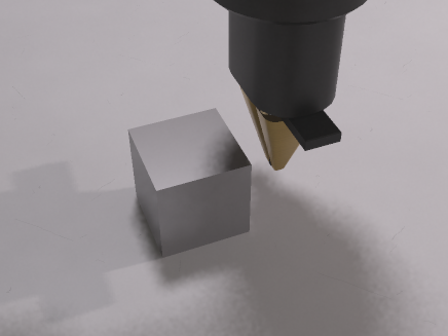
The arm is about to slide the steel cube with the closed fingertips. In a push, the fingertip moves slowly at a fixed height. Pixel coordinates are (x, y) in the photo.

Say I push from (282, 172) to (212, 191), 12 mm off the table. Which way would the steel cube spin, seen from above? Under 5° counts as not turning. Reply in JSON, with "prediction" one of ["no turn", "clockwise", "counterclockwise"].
{"prediction": "no turn"}
